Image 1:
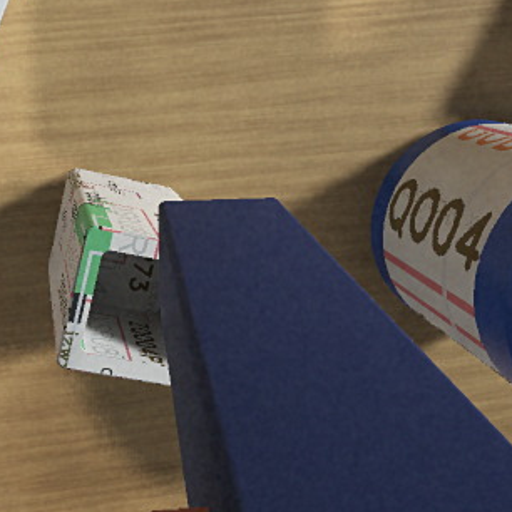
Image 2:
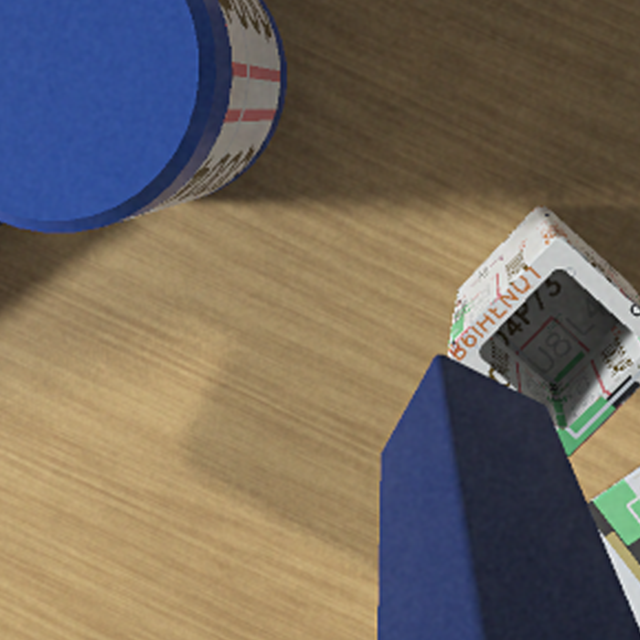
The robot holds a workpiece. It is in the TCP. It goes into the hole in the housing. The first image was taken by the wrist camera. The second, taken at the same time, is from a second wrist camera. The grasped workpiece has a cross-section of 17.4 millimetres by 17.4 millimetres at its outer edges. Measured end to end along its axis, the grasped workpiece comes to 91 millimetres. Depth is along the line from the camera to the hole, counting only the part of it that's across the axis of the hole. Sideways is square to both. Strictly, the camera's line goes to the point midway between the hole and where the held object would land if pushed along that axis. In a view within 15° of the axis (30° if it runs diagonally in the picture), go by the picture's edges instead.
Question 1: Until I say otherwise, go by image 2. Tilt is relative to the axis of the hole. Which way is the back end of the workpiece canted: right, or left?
It's canted right.

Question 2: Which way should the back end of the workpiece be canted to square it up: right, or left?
It should be canted left.

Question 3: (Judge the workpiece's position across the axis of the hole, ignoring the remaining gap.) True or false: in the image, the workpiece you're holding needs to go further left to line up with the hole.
False

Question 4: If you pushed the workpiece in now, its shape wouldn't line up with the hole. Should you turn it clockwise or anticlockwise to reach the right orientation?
Turn it clockwise.

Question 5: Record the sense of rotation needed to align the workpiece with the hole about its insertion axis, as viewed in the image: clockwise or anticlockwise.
clockwise

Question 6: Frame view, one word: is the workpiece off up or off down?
down

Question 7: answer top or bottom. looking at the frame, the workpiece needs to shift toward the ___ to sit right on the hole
top

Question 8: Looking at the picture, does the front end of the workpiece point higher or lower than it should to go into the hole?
higher
